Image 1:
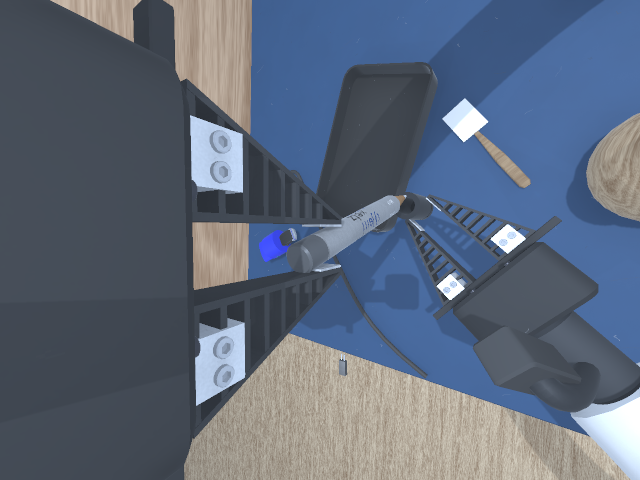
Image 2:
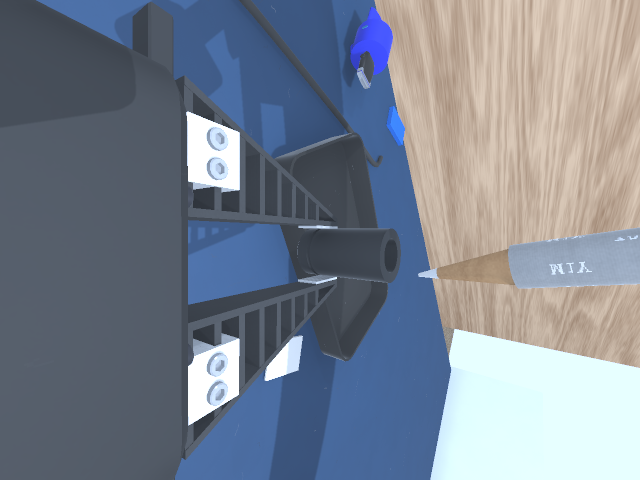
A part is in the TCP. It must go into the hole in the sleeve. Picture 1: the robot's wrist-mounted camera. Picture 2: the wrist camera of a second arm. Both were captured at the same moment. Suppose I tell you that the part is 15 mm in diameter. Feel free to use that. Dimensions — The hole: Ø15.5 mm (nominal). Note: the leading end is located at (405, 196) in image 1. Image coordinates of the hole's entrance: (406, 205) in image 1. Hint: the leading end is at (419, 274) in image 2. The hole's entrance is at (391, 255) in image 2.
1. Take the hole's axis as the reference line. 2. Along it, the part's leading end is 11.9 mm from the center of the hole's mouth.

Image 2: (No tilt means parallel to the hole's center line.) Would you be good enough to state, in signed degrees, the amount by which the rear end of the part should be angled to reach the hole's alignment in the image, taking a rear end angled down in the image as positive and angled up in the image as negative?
+10°
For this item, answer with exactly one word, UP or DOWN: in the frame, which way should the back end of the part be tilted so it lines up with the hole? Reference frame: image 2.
DOWN
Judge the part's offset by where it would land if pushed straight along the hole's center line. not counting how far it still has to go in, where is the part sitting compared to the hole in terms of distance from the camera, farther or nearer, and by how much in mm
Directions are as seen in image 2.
farther, 3 mm
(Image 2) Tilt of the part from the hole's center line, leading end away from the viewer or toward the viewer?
Away
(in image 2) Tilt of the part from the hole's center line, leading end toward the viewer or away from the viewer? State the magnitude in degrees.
Away, 12°
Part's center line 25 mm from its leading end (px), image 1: (395, 202)
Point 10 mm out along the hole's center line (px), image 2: (413, 256)
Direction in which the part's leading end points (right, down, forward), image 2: [-0.67, 0.17, 0.72]
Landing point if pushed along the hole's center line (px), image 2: (392, 272)
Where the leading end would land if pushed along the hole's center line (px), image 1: (410, 197)
